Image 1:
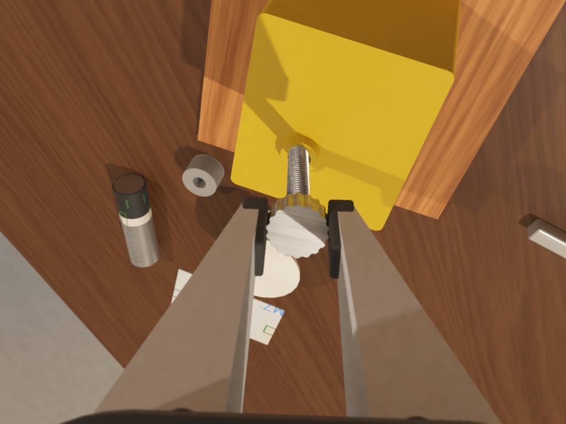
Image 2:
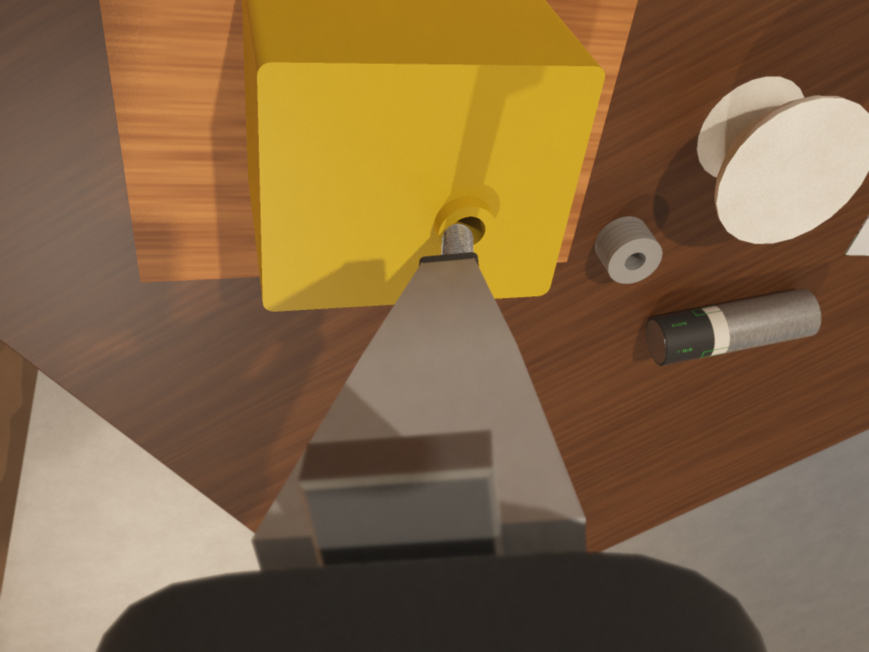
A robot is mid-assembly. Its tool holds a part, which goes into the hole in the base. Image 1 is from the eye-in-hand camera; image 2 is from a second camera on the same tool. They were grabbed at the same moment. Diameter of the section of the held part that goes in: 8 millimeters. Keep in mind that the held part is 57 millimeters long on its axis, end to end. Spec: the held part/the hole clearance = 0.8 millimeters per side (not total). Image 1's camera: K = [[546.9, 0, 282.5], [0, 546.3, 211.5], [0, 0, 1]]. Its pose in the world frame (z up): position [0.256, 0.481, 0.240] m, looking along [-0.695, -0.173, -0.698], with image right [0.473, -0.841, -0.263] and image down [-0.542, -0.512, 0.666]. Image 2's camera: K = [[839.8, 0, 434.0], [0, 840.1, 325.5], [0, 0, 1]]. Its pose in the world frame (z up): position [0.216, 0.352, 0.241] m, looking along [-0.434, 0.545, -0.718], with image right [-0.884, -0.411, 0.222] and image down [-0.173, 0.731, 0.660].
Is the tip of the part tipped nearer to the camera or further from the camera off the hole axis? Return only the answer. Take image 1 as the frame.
further

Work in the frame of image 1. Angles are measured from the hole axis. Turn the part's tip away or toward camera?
toward

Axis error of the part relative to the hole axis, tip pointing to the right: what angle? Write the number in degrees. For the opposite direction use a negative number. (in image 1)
-9

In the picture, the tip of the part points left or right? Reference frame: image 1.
left

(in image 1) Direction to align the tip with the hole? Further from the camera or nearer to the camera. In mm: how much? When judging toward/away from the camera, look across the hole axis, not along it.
further, 3 mm

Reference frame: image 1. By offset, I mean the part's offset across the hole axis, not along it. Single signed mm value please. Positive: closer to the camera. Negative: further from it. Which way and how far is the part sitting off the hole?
3
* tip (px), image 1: [298, 154]
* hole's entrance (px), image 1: [298, 158]
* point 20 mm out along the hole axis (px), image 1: [285, 190]
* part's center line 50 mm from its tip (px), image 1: [297, 220]
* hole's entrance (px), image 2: [467, 232]
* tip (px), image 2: [457, 237]
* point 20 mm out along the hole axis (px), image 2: [488, 280]
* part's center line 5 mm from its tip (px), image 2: [457, 245]
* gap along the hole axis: 1 mm
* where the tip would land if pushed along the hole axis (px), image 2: [456, 234]
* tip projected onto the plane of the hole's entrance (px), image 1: [299, 152]

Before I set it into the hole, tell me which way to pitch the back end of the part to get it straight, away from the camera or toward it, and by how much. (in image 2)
Away from the camera by 16°

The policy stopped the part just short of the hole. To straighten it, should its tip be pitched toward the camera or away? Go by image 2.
Its tip should be pitched toward the camera.
